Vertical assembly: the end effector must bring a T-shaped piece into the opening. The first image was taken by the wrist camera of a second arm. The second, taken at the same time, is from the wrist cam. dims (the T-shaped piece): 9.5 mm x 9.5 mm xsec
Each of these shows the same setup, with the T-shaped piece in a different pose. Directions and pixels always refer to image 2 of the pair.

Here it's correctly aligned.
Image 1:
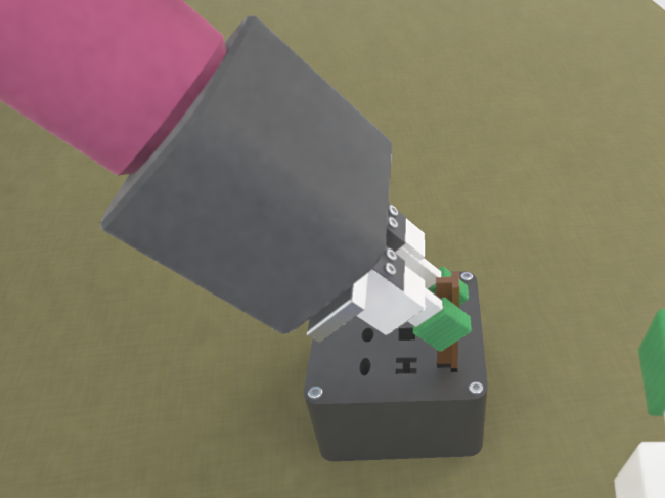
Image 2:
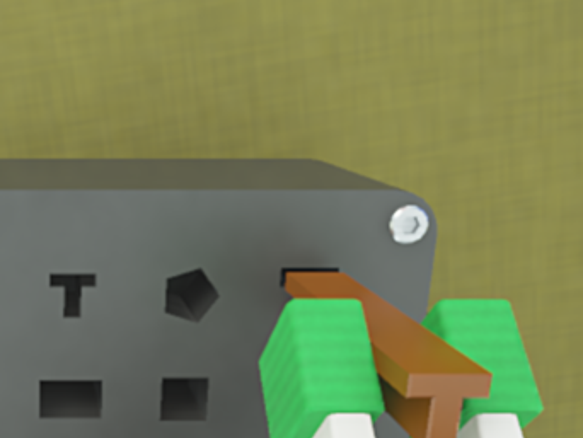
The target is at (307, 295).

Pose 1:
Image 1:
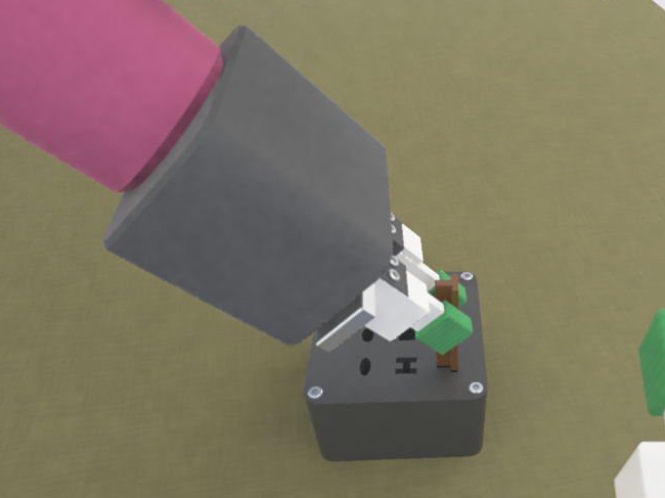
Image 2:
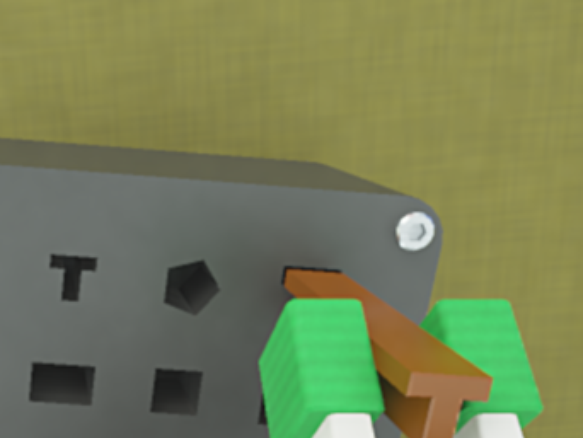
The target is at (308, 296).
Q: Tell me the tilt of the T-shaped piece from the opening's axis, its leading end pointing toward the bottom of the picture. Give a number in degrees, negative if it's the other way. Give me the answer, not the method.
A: -0.2

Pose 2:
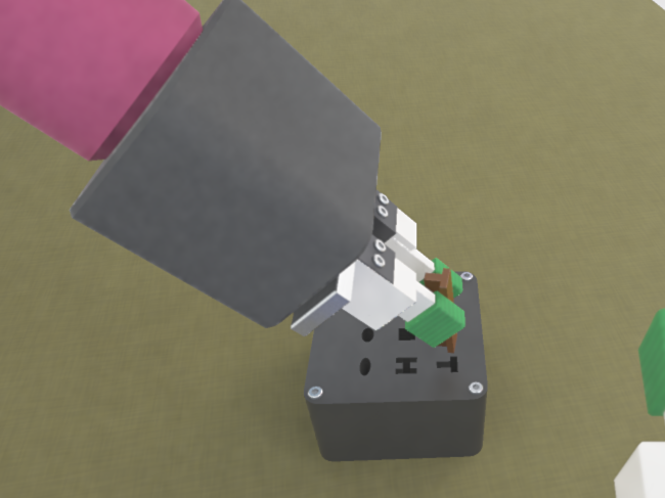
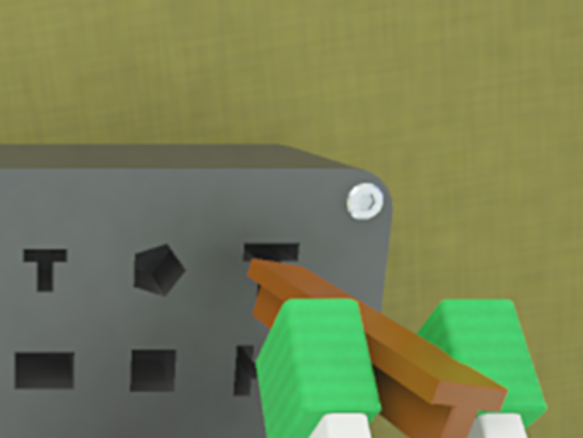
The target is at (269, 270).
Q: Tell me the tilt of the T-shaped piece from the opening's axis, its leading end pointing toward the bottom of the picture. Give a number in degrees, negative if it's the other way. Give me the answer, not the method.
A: -4.3

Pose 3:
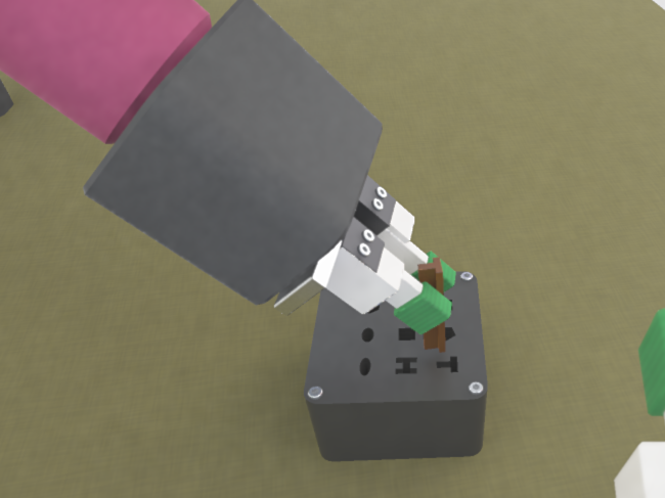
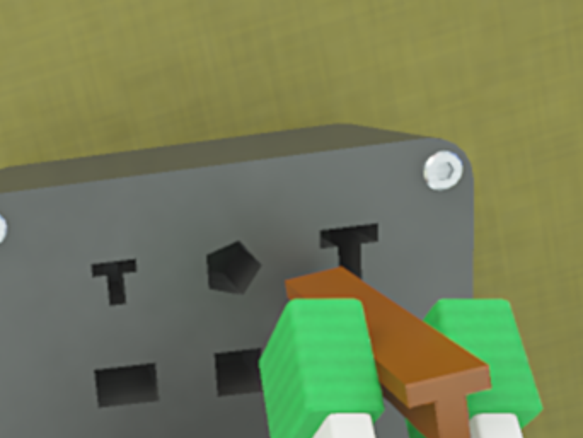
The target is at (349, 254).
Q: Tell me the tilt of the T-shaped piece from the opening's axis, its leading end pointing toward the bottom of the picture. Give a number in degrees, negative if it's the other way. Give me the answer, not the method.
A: -1.1
